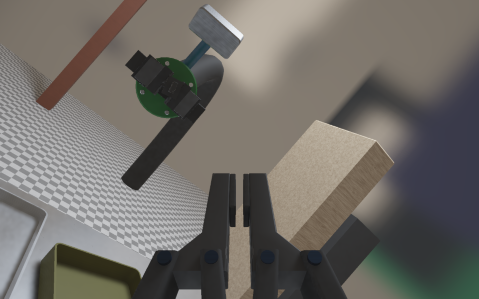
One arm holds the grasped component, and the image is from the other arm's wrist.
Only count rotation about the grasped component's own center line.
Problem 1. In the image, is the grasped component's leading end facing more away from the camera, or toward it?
toward

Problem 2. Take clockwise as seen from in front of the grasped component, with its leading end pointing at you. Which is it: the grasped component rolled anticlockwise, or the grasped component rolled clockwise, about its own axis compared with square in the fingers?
anticlockwise

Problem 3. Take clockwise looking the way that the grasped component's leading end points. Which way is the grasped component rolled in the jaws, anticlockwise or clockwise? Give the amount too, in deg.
15.6° clockwise

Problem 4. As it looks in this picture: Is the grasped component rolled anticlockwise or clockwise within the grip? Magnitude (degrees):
15.6° anticlockwise
